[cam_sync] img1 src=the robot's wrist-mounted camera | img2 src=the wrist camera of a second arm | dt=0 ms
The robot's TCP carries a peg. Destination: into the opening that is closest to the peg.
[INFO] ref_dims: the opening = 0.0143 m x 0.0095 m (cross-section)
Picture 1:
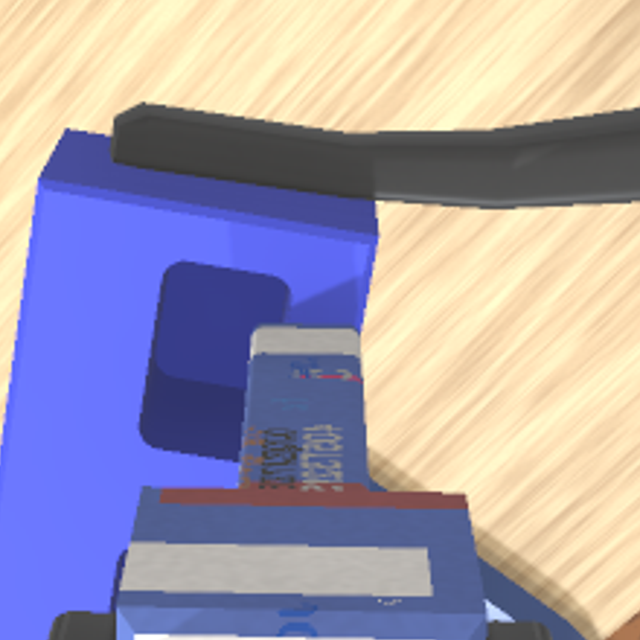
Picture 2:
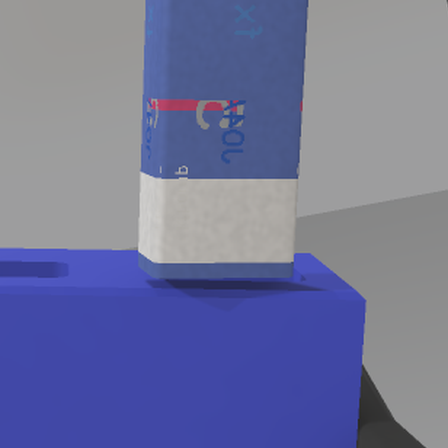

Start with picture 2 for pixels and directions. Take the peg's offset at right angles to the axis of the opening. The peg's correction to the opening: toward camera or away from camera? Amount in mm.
Away from camera, 7 mm.

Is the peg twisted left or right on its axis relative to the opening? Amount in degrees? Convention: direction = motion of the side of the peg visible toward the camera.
right, 9°

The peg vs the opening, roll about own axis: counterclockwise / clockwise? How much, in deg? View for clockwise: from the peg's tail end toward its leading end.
counterclockwise, 9°
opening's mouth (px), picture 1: (214, 363)
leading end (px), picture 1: (304, 407)
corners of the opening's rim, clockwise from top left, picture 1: (164, 257), (295, 279), (262, 466), (135, 445)
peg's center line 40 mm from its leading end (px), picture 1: (301, 594)
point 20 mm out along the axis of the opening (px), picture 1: (202, 441)
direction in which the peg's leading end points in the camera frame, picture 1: [0.03, -0.33, 0.94]
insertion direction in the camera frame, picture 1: [0.03, -0.33, 0.94]
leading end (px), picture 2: (213, 270)
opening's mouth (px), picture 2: (225, 272)
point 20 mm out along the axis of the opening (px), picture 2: (234, 55)
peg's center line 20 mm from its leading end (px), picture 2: (223, 39)
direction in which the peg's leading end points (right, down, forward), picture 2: [-0.01, 0.98, 0.22]
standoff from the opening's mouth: 1 mm
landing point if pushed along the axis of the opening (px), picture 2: (213, 284)
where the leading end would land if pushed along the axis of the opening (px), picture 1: (304, 403)
